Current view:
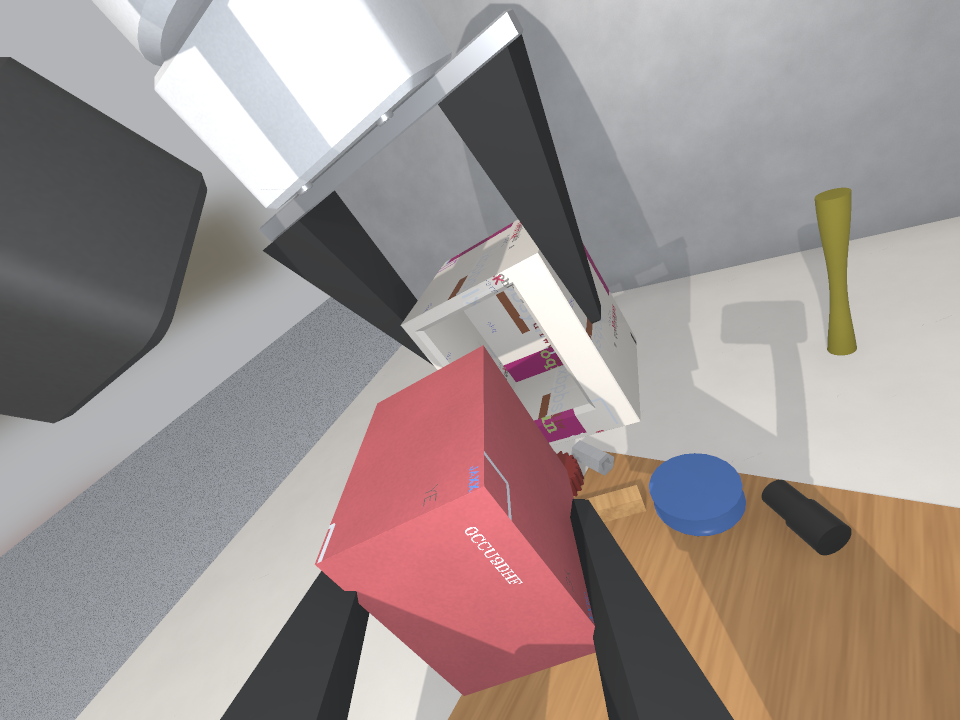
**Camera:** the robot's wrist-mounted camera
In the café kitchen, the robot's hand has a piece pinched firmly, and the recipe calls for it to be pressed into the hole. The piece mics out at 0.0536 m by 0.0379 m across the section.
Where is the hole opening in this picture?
[505, 370]

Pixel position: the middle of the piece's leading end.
[475, 438]

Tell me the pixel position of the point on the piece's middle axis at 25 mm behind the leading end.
[474, 494]

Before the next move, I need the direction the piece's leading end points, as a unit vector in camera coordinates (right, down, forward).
[0.00, -0.45, 0.89]

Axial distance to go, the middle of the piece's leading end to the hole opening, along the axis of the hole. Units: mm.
33.4 mm

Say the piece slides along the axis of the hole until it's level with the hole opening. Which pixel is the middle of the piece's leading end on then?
[497, 373]

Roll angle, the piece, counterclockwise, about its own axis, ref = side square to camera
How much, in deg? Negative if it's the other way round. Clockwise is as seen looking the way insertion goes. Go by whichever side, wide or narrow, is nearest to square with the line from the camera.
+33

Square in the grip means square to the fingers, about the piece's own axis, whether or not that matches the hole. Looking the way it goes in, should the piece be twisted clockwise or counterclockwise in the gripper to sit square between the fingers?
It should be twisted clockwise in the gripper.

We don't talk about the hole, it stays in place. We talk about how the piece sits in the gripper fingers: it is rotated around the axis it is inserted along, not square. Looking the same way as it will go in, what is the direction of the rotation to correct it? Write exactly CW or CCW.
CW

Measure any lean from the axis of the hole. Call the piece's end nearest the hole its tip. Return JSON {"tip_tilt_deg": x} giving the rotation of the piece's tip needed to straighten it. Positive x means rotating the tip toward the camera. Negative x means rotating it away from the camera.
{"tip_tilt_deg": 14}

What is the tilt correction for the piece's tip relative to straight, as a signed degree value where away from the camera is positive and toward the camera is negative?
-14°

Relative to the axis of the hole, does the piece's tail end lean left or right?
Right

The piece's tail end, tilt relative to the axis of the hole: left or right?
Right

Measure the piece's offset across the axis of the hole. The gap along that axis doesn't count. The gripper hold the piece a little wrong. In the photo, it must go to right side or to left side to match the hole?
Right side

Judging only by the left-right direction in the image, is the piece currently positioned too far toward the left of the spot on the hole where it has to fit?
Yes

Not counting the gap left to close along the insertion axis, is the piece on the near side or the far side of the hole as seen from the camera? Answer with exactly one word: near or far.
far

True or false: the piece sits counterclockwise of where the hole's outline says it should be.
False.

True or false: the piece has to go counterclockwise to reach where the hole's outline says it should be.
True.
